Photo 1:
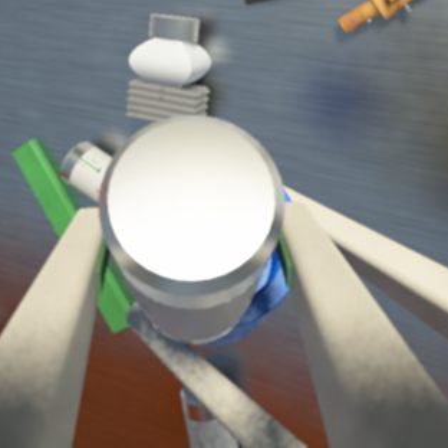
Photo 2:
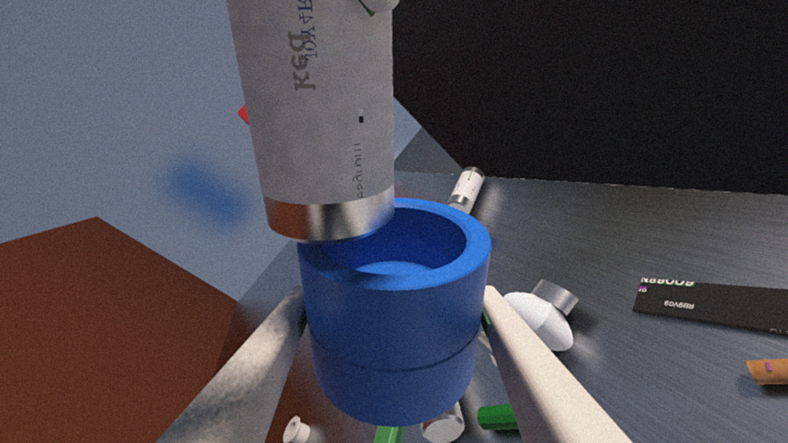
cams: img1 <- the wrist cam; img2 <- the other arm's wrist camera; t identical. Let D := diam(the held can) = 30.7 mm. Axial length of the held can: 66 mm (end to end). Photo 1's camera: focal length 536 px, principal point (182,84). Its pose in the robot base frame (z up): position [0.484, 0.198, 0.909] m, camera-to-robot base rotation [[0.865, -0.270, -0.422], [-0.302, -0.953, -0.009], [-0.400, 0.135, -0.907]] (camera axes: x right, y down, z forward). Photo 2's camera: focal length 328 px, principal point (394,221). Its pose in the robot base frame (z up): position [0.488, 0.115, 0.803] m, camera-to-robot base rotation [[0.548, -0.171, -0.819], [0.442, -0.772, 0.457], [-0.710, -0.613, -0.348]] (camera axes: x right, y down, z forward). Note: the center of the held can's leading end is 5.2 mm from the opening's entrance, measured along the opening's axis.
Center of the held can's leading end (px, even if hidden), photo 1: (193,281)
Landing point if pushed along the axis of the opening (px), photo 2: (335,238)
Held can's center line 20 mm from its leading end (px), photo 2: (325,138)
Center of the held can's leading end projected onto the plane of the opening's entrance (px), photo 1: (193,285)
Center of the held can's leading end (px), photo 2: (333,219)
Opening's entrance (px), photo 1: (215,233)
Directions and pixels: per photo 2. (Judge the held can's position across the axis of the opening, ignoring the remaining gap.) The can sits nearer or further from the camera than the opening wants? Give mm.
Nearer, 2.4 mm.
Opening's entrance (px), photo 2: (394,231)
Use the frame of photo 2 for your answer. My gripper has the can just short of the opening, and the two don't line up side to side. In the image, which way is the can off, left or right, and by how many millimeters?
Left, 15.5 mm
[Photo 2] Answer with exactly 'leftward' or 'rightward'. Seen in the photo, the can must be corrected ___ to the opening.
rightward
